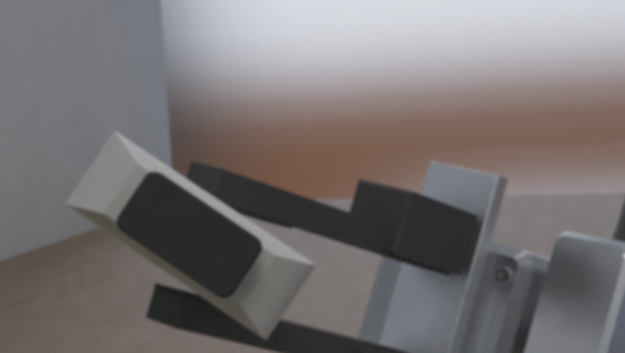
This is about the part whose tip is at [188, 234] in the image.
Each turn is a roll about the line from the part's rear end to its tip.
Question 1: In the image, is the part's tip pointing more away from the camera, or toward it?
Toward

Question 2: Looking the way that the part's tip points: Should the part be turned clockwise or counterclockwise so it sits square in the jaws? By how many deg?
Clockwise, 18°
